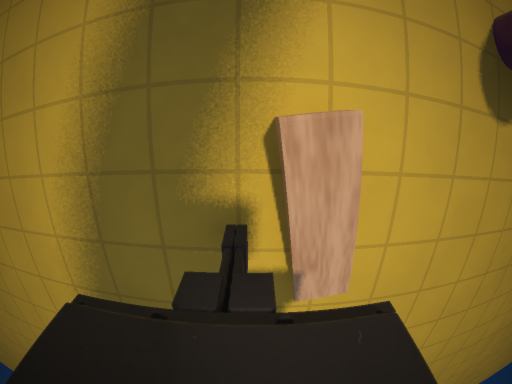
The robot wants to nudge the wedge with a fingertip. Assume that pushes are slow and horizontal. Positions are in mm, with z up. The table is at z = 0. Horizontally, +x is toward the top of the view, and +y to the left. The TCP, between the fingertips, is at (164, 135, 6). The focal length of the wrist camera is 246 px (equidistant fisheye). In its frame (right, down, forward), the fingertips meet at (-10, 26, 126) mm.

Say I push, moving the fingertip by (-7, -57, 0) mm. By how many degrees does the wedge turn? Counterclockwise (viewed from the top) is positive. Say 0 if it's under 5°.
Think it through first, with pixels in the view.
The push goes from (237, 242) to (341, 251).
In the view, it goes mostly right.
The center of mass is at (321, 198).
The push's line passes below the center of mass.
Pushing right, below the center of mass, turns it counterclockwise.
Answer: 36
